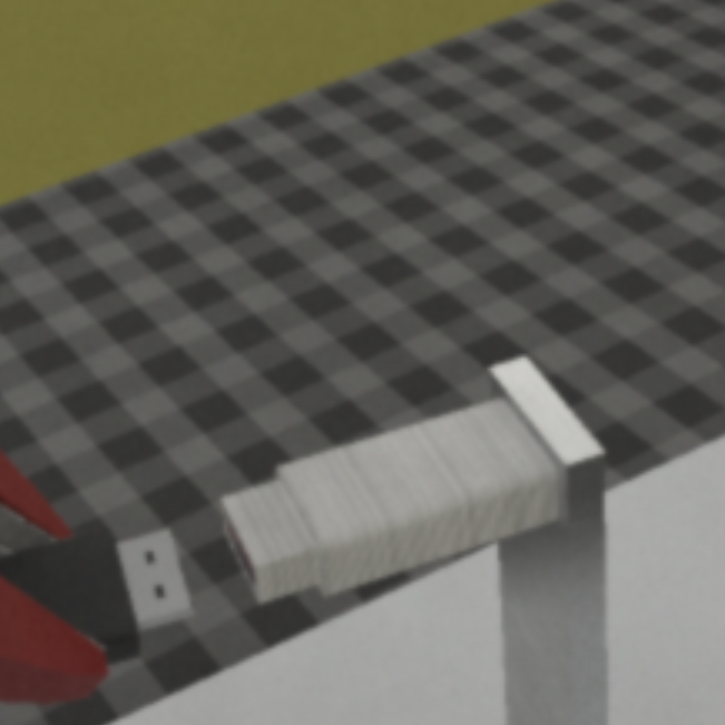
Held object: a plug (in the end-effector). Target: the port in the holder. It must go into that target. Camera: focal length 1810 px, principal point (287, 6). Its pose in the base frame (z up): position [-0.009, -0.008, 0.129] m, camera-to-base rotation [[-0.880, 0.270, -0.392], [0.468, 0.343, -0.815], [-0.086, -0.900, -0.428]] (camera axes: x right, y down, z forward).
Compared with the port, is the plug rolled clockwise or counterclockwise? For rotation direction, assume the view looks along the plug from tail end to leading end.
Clockwise
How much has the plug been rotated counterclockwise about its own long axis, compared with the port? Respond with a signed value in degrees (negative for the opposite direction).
-18
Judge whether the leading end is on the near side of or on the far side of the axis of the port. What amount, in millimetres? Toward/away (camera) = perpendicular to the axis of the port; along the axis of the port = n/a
Hard to tell from this view: somewhere between 2.0 mm to the near side and 11.0 mm to the far side. A closer look or another angle would help.
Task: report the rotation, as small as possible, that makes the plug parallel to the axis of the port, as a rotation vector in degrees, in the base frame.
[0, -1, 4]
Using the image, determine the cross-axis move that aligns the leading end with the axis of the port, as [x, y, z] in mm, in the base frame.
[0.5, 3.6, 4.6]
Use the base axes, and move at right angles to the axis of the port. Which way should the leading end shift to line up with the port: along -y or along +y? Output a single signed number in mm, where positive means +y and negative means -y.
+3.6
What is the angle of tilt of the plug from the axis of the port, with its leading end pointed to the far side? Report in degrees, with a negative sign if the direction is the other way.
-3
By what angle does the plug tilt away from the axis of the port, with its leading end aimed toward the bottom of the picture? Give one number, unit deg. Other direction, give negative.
+2
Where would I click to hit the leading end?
(182, 574)
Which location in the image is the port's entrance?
(239, 549)
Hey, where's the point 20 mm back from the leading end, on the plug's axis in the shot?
(57, 609)
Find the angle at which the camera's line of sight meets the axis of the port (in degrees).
80°
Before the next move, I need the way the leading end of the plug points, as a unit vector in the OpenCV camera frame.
[0.96, -0.20, 0.21]
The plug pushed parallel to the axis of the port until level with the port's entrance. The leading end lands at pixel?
(235, 557)
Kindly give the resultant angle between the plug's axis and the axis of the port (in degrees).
4°
